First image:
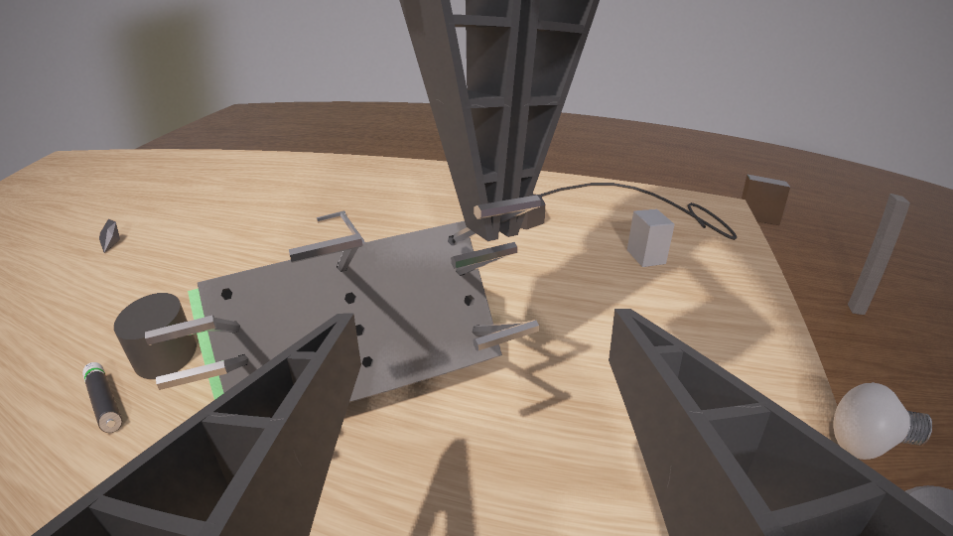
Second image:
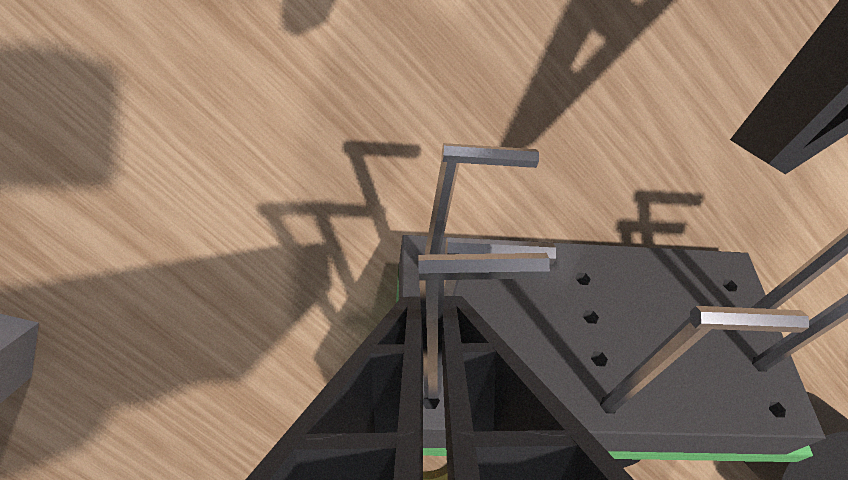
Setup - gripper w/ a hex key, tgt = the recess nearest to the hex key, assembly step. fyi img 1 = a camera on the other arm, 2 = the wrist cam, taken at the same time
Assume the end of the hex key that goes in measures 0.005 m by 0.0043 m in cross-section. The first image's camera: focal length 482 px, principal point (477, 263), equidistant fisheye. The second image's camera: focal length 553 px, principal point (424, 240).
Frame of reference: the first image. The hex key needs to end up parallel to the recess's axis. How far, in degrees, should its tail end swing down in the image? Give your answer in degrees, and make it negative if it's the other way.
1
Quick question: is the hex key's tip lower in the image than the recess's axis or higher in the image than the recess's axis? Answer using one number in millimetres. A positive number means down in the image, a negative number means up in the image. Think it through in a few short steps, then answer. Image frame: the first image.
Tip at (457, 237), recess at (452, 240)
Gap along the axis ≈ 7.2 mm
Pushed straight in, it lands at (453, 240)
Its miss has a component of 0.2 px down in the image
Scale that way ≈ 2.01 px/mm
Offset = 0.2 / 2.01 = 0.1 mm
Answer: 0.1
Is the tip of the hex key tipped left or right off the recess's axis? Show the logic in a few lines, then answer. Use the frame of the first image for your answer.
Tip at (457, 237)
50 mm back along its center line: (511, 212)
If it were straight, that would be at (497, 211)
The difference has a component of 14.3 px right
At about 2.43 px/mm, that's 14.3 / 2.43 = 5.9 mm
Its tail end leans asin(5.9 / 50) = 7° that way, so its tip points left
Answer: left
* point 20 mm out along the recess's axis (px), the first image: (465, 231)
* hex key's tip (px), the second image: (432, 391)
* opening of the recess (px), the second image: (430, 400)
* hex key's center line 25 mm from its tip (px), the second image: (432, 354)
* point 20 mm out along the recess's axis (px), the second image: (438, 375)
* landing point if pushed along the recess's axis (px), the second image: (430, 400)
